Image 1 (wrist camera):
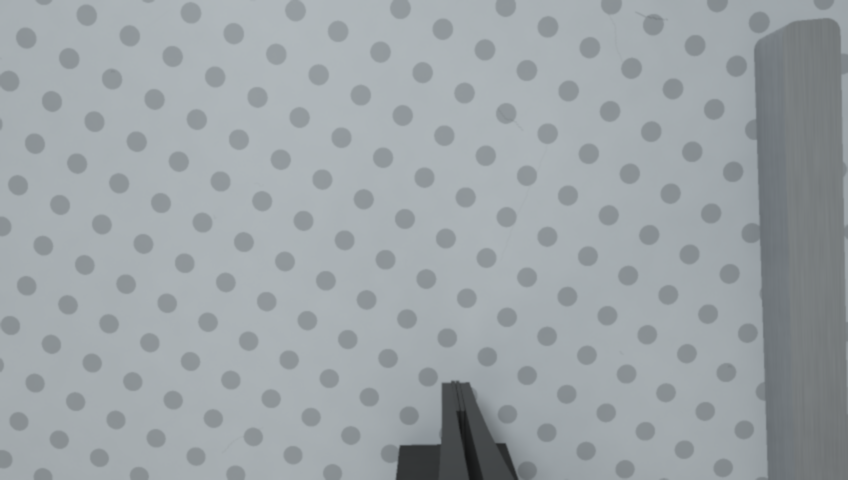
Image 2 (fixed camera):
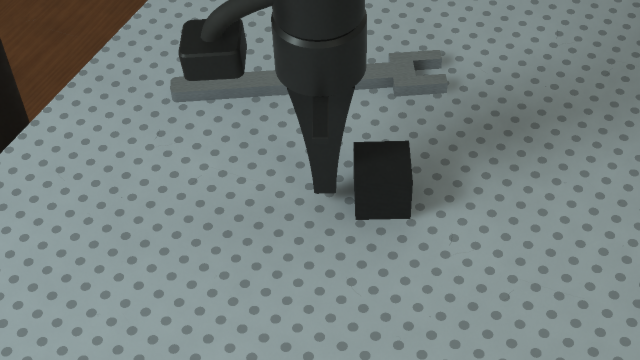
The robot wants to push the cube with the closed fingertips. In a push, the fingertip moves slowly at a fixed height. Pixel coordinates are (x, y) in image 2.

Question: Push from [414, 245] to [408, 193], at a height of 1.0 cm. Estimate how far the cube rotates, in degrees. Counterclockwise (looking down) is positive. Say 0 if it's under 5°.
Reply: 26
